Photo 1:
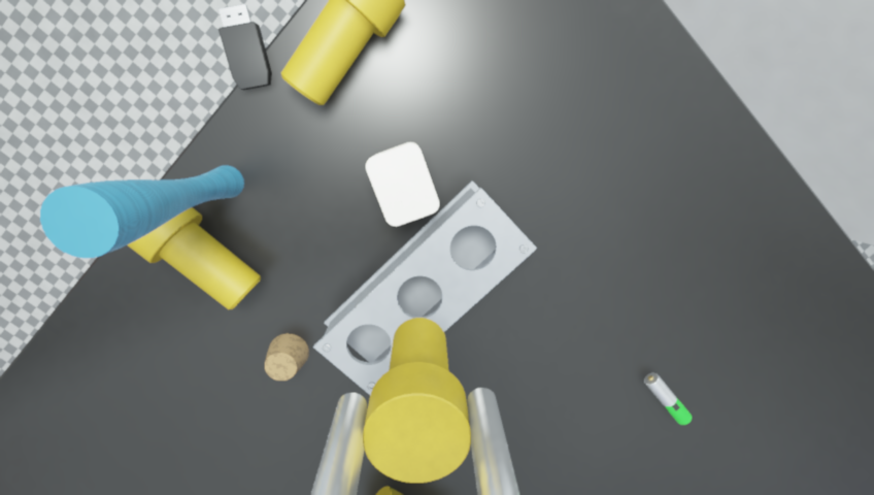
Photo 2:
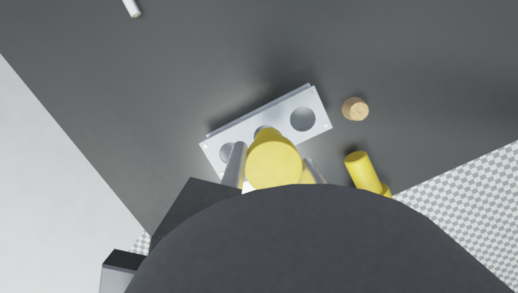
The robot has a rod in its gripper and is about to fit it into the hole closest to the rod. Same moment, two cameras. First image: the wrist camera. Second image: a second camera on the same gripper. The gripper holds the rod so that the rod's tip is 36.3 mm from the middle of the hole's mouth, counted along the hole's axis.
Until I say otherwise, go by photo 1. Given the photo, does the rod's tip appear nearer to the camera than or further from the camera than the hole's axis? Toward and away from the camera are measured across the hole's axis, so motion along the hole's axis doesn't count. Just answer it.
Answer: Further
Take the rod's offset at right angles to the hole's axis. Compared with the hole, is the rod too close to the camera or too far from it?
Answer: Too far
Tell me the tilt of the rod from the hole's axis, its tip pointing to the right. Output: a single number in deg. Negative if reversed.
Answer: 2
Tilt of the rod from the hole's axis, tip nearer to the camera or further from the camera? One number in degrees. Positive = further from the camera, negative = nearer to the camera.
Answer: -2
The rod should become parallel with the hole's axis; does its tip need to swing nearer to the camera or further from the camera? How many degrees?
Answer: Further, 2 degrees
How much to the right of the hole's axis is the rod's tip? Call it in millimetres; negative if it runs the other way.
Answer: -1.3
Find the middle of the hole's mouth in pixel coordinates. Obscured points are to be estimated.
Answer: x=419, y=297
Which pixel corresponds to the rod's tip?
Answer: x=419, y=339
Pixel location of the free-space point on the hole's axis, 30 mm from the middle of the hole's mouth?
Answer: x=421, y=320
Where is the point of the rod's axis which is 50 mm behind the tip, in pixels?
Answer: x=417, y=407
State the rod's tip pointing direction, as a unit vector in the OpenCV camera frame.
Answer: [-0.03, -0.30, 0.95]
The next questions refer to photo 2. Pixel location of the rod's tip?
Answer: x=269, y=141
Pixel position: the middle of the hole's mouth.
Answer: x=266, y=137
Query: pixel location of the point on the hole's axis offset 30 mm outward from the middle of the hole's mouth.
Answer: x=265, y=146
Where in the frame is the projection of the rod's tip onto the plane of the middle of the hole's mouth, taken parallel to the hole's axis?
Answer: x=269, y=130
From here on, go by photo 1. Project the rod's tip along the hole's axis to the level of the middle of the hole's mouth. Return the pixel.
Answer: x=418, y=310
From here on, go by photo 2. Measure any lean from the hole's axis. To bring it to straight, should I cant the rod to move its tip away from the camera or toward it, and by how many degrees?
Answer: Tip toward the camera, 2°
